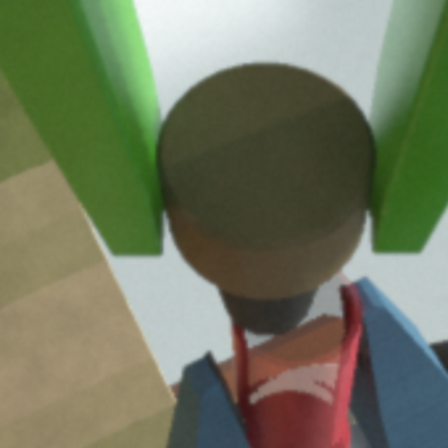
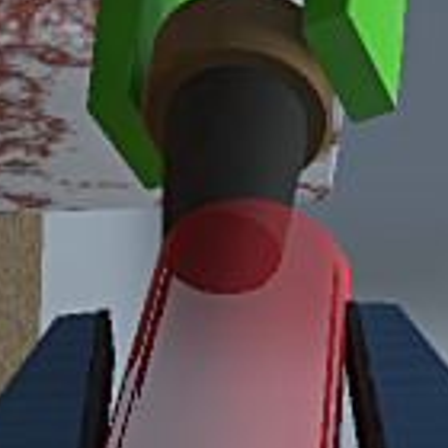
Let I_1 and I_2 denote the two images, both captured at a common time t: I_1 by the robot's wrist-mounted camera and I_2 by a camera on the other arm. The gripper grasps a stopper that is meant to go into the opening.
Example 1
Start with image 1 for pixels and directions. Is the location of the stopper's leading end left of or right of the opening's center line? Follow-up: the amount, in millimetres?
left, 5.2 mm

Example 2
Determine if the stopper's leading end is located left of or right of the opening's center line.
left

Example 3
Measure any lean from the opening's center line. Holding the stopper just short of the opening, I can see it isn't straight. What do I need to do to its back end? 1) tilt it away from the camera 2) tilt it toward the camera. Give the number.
1

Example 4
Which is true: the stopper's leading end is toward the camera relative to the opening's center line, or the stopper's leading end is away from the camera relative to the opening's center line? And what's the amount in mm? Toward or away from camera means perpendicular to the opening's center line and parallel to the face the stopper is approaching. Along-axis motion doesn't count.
toward, 0.7 mm

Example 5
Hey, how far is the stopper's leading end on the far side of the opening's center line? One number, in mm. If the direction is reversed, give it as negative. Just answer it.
-0.7

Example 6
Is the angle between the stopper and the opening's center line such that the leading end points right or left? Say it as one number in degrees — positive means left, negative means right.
0
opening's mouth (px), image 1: (295, 309)
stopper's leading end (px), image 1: (267, 294)
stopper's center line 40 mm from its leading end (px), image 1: (266, 165)
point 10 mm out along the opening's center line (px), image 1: (296, 278)
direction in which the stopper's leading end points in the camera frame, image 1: [-0.02, 0.31, 0.95]
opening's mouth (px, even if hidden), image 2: (252, 276)
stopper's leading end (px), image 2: (220, 254)
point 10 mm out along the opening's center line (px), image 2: (260, 227)
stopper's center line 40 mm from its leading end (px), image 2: (241, 75)
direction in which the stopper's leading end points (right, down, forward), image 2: [-0.06, 0.66, -0.75]
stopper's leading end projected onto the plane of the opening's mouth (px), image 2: (214, 283)
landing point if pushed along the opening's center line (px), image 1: (267, 312)

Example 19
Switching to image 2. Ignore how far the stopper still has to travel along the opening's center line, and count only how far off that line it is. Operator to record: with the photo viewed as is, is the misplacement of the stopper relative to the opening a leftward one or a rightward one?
Leftward

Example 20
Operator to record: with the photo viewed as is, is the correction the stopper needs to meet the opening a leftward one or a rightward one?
Rightward
